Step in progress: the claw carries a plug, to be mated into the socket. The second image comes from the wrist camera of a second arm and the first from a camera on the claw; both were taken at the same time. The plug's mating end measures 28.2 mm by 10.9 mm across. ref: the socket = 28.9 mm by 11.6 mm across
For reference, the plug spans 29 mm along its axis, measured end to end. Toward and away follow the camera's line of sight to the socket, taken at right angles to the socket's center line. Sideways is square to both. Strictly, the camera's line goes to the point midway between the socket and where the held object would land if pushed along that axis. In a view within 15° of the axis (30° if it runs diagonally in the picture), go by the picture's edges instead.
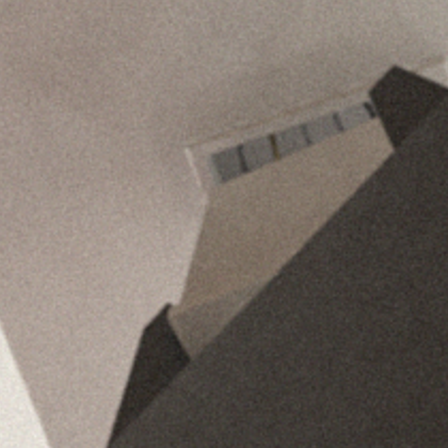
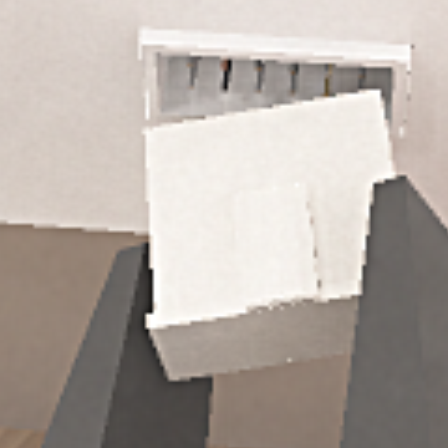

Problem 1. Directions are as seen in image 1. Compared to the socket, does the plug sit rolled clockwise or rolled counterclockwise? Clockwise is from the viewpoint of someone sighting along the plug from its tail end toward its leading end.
Counterclockwise
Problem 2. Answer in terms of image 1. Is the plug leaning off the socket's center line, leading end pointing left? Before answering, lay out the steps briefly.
Leading end at [342, 180]
10 mm back along its center line: [340, 220]
If it were straight, that would be at [356, 215]
The difference has a component of 16.7 px left
At about 9.42 px/mm, that's 16.7 / 9.42 = 1.8 mm
Its tail end leans asin(1.8 / 10) = 10° that way, so its leading end points right
=> No
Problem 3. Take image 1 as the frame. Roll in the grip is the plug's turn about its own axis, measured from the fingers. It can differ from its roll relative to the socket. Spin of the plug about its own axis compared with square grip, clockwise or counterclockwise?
Clockwise
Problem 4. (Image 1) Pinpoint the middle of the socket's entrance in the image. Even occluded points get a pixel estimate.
[334, 160]
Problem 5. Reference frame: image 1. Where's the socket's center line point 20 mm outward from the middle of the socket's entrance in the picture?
[361, 228]
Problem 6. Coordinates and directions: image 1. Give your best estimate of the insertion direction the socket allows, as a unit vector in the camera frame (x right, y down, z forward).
[-0.03, -0.21, 0.98]
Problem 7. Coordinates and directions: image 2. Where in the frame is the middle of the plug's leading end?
[268, 135]
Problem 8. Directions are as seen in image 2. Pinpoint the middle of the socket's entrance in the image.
[274, 91]
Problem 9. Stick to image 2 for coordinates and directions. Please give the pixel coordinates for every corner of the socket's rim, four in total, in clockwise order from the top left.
[154, 52], [394, 68], [390, 128], [160, 113]
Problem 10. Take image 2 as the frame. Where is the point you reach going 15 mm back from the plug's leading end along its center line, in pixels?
[279, 236]
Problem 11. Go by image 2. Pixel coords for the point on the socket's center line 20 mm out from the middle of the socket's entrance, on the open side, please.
[258, 223]
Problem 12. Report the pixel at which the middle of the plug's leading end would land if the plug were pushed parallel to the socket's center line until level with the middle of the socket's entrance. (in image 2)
[274, 91]
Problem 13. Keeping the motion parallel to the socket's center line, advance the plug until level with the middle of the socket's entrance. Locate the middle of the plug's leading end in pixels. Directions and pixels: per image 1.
[334, 159]
